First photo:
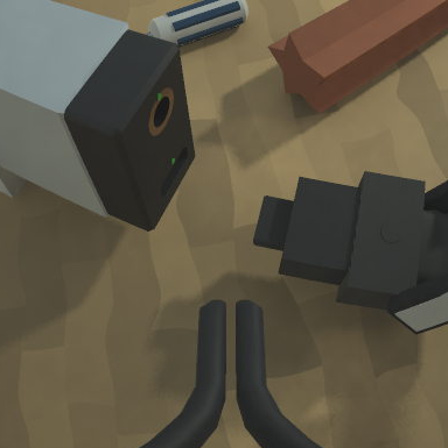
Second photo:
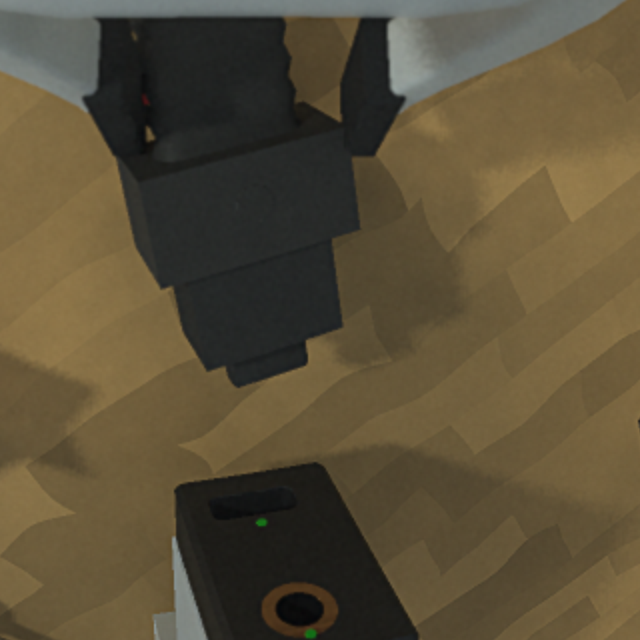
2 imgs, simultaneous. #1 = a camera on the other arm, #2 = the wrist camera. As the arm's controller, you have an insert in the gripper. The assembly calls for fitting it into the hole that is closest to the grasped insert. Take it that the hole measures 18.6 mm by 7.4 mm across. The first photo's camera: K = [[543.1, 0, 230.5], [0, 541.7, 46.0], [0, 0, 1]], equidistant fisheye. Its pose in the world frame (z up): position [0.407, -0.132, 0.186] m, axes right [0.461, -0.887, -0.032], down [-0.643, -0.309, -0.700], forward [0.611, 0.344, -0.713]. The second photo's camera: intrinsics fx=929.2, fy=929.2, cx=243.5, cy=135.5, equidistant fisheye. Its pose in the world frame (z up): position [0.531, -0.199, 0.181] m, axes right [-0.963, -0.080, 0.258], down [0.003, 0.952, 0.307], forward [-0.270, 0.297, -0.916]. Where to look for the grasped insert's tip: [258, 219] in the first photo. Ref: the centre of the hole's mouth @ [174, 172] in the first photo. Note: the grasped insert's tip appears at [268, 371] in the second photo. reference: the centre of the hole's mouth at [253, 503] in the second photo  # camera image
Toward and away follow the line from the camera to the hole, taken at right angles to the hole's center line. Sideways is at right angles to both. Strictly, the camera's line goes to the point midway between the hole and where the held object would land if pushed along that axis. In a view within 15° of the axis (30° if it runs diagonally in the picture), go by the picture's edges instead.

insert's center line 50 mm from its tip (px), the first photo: [412, 247]
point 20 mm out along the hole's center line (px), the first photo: [230, 192]
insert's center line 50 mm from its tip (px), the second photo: [227, 138]
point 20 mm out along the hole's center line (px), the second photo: [254, 429]
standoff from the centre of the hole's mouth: 31 mm
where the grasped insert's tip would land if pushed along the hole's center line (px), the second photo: [265, 488]
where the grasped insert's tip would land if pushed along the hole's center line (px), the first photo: [171, 187]
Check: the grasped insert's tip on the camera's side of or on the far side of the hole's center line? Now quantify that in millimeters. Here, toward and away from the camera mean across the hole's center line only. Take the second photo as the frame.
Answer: far side, 5 mm
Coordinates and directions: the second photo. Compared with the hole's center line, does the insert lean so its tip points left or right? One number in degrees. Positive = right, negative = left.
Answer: 9.6
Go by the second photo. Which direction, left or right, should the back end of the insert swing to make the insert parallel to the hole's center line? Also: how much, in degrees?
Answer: right, 9.6°
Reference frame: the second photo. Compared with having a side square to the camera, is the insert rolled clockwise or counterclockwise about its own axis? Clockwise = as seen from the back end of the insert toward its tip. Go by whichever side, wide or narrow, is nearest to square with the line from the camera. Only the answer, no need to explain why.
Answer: counterclockwise
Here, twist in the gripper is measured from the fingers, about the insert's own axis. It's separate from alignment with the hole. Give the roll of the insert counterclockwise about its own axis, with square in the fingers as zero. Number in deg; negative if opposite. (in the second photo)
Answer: 19.2
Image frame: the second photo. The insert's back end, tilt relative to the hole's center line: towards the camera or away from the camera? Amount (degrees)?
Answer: towards, 0.6°
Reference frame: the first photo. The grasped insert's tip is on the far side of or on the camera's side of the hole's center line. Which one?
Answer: far side
